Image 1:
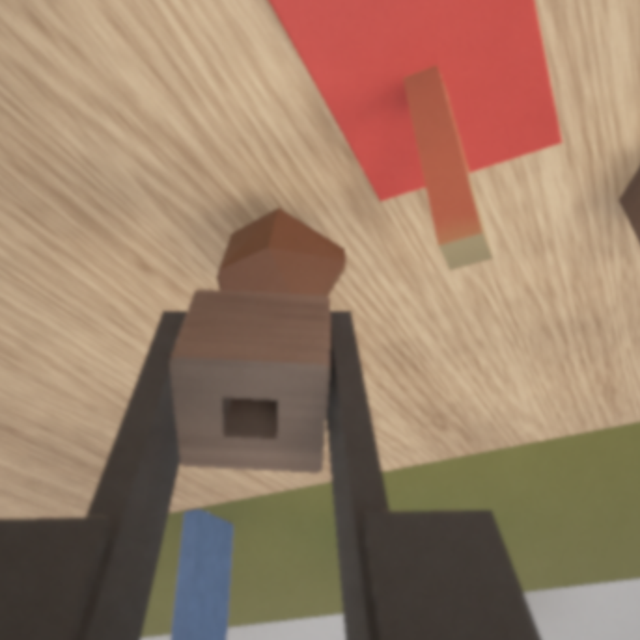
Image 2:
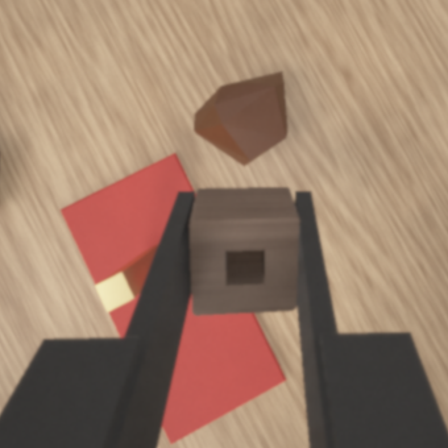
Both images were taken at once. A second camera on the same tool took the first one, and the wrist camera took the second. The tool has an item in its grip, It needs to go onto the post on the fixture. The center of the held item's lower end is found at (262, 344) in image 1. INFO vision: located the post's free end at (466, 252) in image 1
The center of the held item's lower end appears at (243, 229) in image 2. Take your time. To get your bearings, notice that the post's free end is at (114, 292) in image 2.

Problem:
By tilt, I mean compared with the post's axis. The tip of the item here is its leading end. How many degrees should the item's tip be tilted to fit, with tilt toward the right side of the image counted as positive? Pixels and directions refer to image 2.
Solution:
3.8°

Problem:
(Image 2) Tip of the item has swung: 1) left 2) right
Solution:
1

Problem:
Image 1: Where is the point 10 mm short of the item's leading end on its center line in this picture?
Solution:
(256, 381)

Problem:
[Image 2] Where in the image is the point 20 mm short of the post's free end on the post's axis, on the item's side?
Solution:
(85, 316)

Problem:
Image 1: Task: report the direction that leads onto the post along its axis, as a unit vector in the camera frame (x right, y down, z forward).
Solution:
[-0.03, -0.75, 0.66]

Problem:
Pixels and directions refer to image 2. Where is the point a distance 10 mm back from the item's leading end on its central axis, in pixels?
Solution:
(244, 248)

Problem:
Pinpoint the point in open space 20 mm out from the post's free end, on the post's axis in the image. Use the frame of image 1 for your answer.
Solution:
(490, 351)

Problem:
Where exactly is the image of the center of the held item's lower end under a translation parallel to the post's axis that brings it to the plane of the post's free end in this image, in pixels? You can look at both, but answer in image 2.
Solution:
(245, 225)

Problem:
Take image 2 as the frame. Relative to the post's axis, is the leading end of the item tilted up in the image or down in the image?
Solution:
Up

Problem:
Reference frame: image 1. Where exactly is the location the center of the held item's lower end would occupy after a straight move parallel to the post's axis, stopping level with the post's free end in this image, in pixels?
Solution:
(263, 309)

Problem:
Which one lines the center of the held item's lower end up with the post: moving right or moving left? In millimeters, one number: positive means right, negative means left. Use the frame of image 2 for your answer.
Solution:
-36.8

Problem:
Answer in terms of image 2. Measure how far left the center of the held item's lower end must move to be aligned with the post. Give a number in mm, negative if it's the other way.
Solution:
36.8

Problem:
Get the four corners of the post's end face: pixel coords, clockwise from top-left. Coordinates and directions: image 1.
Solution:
(437, 246), (483, 232), (493, 258), (449, 270)

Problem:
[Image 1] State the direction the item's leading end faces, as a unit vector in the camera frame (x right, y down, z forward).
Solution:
[0.02, -0.48, 0.88]

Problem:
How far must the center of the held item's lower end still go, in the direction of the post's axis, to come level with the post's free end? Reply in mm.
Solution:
7.9 mm

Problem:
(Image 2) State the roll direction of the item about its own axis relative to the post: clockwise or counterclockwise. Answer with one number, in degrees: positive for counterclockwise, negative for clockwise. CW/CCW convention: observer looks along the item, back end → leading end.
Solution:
-27.0

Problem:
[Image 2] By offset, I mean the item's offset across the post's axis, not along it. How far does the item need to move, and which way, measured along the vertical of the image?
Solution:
18.4 mm toward the bottom

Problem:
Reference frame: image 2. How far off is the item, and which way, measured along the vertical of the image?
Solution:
18.4 mm toward the top

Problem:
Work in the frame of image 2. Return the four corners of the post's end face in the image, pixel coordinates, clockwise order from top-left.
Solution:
(95, 285), (121, 272), (134, 298), (107, 312)

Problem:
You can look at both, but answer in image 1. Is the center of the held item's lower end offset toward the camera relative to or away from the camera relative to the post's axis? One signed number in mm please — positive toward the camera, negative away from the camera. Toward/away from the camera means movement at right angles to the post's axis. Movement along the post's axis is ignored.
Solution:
-12.9

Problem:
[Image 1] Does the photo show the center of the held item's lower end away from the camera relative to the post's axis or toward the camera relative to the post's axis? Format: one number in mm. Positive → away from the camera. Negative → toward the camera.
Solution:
12.9
